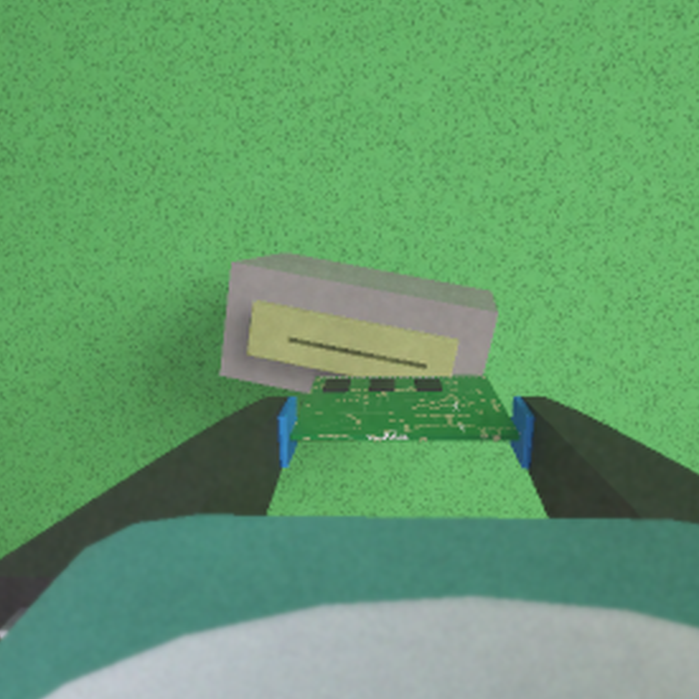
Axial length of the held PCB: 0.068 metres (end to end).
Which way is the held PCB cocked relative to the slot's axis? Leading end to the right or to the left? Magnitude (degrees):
Left, 6°

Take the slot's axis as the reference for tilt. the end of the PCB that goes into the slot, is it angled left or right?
left

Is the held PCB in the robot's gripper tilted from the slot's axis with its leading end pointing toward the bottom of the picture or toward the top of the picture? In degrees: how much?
Up, 1°

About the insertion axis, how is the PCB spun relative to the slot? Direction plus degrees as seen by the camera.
CCW 10°

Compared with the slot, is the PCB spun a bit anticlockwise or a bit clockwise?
anticlockwise
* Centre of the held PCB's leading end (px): (400, 378)
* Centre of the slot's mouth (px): (356, 353)
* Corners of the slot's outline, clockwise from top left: (288, 337), (426, 364), (425, 369), (288, 342)
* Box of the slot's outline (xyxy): [288, 337, 426, 369]
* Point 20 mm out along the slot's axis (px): (348, 362)

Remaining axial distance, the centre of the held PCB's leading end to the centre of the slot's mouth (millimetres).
Unclear when looking along the axis: roughly 32 to 62 mm. A side view would settle it.
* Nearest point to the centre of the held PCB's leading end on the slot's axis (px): (336, 377)
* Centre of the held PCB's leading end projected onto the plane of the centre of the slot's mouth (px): (411, 353)
